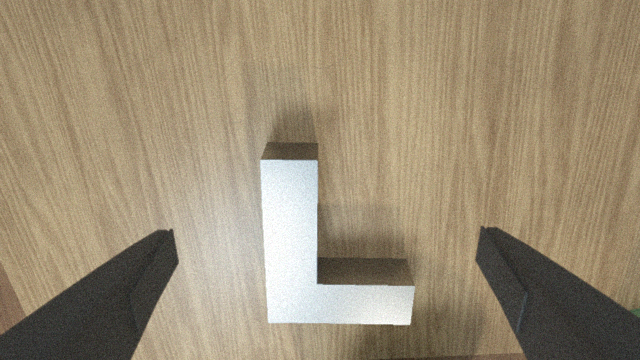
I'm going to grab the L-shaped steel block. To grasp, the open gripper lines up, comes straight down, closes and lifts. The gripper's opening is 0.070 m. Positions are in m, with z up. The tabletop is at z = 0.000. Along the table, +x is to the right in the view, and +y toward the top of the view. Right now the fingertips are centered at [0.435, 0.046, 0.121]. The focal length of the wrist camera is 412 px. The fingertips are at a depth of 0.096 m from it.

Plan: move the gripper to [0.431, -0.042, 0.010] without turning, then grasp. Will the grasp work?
No.

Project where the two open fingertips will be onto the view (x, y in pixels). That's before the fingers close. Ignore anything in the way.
[255, 269] and [378, 268]

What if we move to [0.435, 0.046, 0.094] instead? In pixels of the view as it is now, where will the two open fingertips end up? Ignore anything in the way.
[206, 194] and [446, 192]

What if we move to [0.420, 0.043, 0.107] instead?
[137, 228] and [400, 226]

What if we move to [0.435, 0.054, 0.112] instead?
[183, 196] and [470, 194]

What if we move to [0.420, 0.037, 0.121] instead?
[120, 276] and [409, 275]

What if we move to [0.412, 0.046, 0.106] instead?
[108, 214] and [370, 211]

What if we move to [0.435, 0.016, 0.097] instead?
[214, 286] and [436, 285]

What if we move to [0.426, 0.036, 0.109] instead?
[161, 253] and [420, 252]
